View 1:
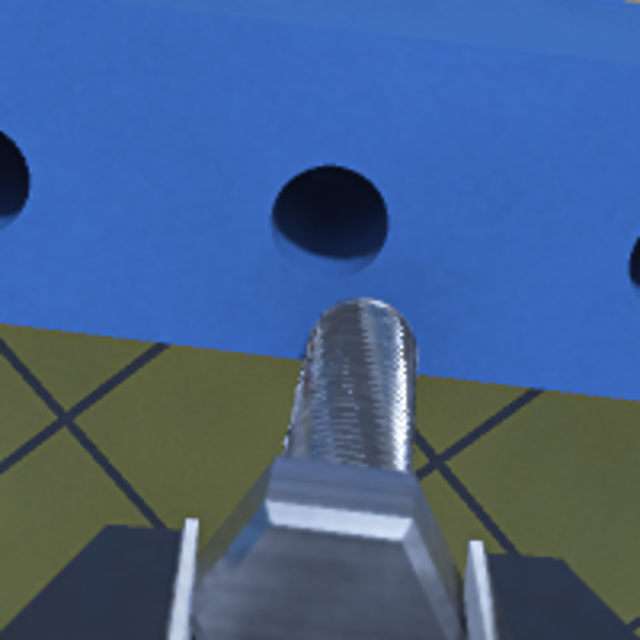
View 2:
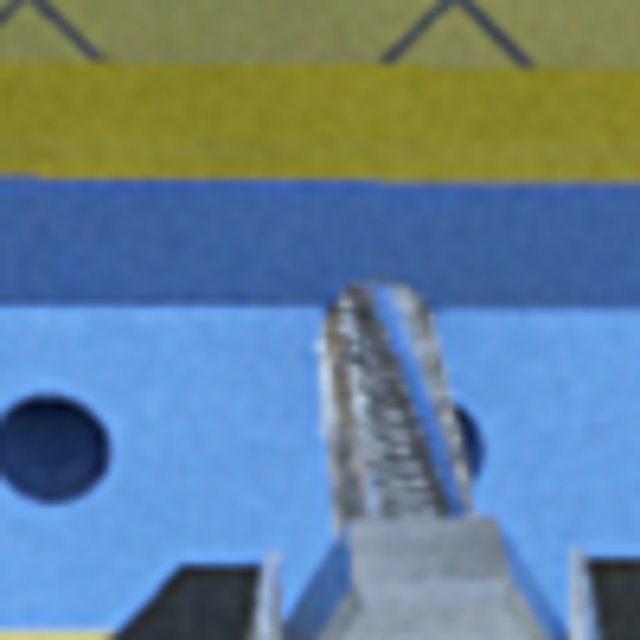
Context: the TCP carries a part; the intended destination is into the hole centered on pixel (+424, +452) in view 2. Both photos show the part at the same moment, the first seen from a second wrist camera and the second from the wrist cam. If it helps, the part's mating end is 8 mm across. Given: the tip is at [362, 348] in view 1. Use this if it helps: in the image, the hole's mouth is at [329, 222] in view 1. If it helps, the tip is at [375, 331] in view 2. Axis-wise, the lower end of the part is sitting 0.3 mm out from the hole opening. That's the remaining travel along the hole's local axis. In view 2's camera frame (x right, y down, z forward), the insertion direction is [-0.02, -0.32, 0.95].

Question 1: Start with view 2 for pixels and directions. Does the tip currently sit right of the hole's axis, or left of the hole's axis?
Left

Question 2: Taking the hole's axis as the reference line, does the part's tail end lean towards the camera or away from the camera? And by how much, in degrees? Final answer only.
Away, 1°

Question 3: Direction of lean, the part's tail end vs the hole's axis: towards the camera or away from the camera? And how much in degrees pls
Away, 1°

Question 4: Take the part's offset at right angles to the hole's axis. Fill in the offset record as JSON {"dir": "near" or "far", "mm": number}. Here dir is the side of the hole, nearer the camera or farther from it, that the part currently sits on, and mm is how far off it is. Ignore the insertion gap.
{"dir": "near", "mm": 9.2}

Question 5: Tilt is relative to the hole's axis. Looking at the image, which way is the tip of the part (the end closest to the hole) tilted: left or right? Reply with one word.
left

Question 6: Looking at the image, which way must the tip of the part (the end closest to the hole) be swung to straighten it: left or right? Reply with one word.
right

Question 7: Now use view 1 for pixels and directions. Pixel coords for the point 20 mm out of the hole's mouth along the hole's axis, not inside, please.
[323, 309]

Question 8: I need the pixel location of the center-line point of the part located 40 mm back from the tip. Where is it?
[331, 577]

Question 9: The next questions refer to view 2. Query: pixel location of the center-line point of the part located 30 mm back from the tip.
[407, 539]

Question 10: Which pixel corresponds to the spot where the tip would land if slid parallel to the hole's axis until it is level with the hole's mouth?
[375, 330]

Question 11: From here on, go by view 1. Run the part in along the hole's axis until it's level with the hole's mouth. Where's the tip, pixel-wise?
[362, 347]

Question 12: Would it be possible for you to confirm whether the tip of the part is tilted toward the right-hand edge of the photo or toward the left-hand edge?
It is tilted toward the right-hand edge.

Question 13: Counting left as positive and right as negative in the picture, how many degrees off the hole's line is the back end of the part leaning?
2°

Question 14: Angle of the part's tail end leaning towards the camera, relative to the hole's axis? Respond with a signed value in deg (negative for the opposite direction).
1
